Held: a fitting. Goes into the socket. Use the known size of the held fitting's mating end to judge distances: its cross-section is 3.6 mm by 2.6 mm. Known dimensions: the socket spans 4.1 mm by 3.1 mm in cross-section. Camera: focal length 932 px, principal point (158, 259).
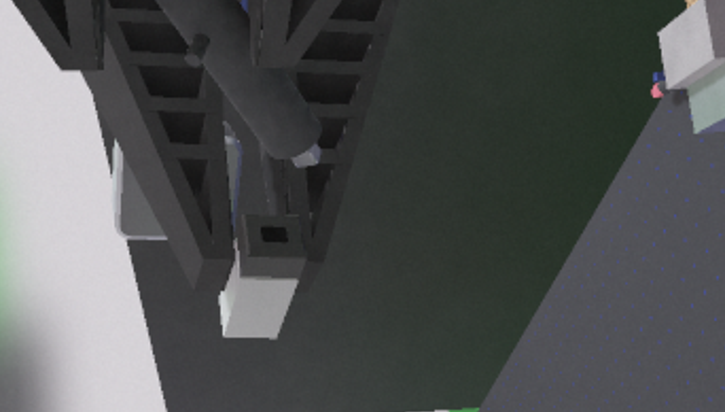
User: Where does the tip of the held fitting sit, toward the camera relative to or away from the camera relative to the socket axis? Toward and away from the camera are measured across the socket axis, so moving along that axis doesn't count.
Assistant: Away

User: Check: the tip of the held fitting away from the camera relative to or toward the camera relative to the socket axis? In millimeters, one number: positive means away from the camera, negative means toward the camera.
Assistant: 4.3

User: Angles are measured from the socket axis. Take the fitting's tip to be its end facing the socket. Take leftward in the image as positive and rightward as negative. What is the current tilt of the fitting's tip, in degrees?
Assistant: -39°

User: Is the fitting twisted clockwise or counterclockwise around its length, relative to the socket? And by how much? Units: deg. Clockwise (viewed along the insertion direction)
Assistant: Clockwise, 23°

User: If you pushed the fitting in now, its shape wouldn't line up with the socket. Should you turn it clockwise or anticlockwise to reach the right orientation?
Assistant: Turn it anticlockwise.
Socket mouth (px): (274, 234)
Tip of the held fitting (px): (309, 159)
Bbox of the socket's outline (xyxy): [260, 226, 288, 242]
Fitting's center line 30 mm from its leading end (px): (200, 5)
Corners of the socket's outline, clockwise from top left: (260, 226), (286, 227), (288, 242), (262, 242)
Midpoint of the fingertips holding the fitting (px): (176, 39)
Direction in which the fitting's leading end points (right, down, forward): [0.55, 0.58, 0.61]
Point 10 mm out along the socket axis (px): (288, 191)
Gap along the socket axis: 13.2 mm
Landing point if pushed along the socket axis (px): (289, 217)
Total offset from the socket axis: 4.5 mm
